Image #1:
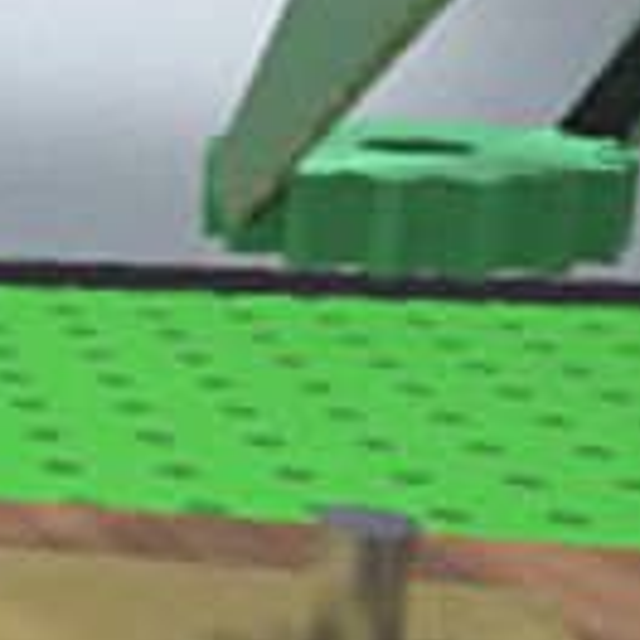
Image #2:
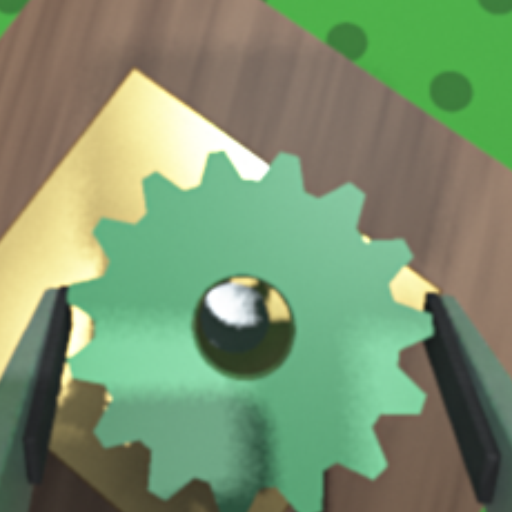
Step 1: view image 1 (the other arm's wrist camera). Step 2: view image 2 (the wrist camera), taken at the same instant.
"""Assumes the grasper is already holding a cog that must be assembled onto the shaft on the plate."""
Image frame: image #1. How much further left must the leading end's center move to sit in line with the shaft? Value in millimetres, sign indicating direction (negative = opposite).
0
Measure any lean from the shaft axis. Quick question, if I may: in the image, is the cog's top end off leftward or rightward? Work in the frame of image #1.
It is off 2° leftward.
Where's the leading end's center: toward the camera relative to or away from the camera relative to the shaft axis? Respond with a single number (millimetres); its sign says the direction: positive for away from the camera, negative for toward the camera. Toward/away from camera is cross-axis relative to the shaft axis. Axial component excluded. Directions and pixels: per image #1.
0
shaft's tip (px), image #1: (370, 520)
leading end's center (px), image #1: (409, 237)
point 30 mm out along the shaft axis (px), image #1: (400, 304)
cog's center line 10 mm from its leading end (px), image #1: (416, 160)
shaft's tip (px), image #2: (234, 317)
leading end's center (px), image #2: (242, 325)
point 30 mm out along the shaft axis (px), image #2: (240, 323)
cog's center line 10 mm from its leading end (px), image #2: (243, 327)
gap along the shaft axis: 39 mm
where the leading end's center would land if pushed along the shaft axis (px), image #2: (234, 317)
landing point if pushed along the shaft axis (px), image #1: (370, 520)
